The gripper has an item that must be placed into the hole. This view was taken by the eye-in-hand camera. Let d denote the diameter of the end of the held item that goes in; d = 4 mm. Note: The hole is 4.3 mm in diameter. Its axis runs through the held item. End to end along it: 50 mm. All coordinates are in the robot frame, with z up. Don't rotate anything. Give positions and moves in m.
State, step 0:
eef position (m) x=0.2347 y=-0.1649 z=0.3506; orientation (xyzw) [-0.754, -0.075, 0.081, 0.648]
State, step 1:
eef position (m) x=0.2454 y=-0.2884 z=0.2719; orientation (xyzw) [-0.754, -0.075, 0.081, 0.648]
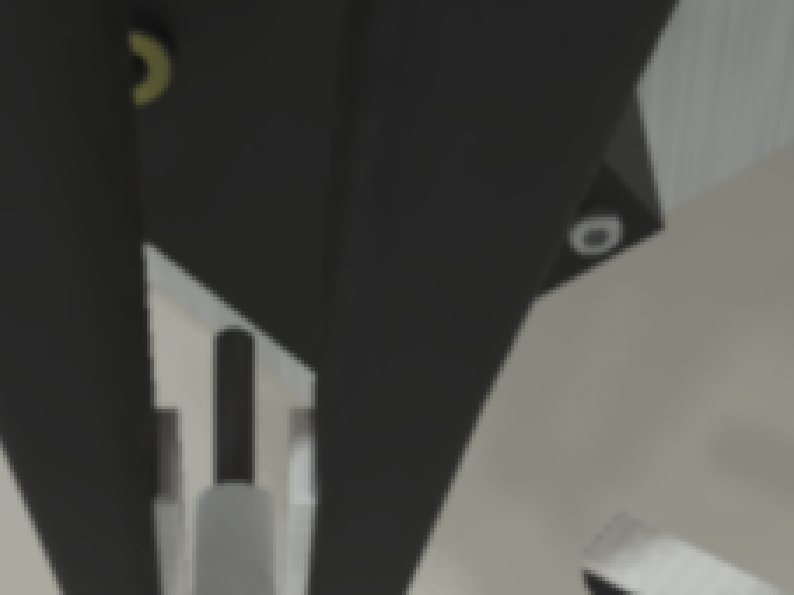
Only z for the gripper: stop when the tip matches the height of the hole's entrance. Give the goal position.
x=0.2454 y=-0.2884 z=0.2530

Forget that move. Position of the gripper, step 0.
x=0.2347 y=-0.1649 z=0.3506

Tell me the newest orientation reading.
[-0.754, -0.075, 0.081, 0.648]
